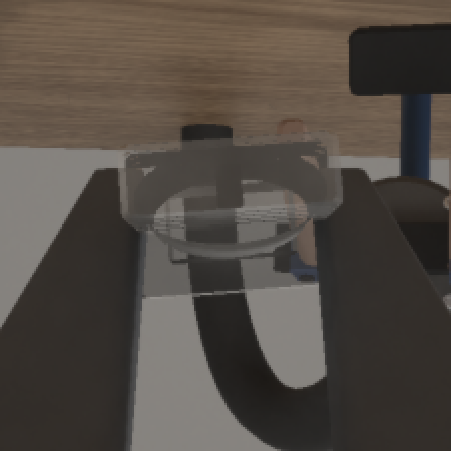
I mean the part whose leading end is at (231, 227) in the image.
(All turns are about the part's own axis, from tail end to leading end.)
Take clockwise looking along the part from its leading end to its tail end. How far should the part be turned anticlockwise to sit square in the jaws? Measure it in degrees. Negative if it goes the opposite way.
4
